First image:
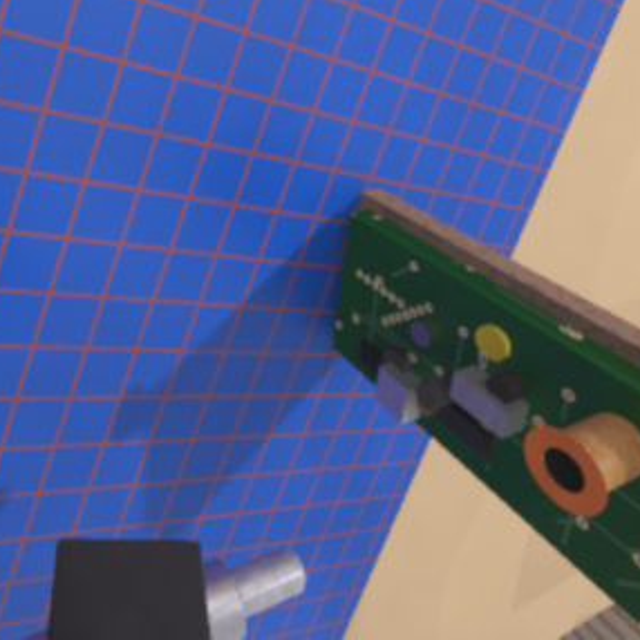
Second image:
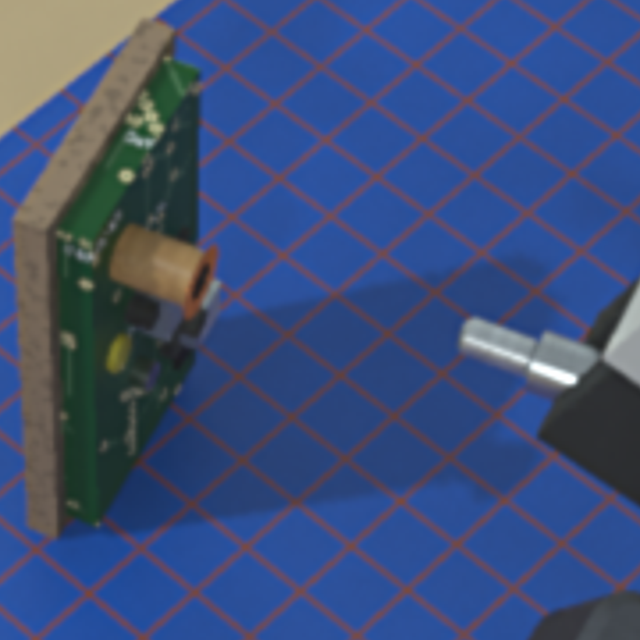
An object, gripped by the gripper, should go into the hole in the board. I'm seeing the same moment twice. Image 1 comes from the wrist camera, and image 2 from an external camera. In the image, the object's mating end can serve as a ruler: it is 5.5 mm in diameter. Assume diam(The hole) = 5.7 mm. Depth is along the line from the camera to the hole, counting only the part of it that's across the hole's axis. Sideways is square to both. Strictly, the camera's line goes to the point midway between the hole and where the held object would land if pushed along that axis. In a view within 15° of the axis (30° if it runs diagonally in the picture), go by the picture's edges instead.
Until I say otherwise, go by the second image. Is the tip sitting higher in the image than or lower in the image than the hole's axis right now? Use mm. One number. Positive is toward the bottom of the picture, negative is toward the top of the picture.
-6.2
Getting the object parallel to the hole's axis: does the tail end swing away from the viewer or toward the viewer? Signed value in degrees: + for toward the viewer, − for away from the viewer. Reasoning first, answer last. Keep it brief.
If it were straight, the object would be seen about 80° from end-on
It's seen about 83° from end-on
Its tail end leans 83 - 80 = 3° away from the viewer, so its tip points toward the viewer
=> 3
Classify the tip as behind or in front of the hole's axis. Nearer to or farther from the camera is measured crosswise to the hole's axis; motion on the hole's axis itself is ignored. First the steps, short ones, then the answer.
The second image: tip at [462, 333], hole at [200, 281]
The first image: tip at [297, 567], hole at [563, 469]
Let g be the gap along the axis, d the offset away from the second image's camera, and s the offset downward in the second image
s ≈ -6.2 mm
In the second image it looks 36.9 mm out along the axis: 0.97 g + 0.25 d = 36.9
In the first image it looks 37.8 mm out along the axis: 0.71 g + 0.63 d - 0.32 s = 37.8
Solving: g = 33.0 mm, d = 19.7 mm
=> behind
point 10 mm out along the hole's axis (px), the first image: [513, 494]
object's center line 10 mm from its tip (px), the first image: [235, 594]
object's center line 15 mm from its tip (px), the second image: [563, 370]
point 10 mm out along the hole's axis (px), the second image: [266, 306]
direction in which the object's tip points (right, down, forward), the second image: [-0.90, -0.34, 0.26]
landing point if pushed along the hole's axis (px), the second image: [248, 252]
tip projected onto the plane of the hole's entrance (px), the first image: [465, 489]
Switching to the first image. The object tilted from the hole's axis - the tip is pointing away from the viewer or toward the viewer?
toward
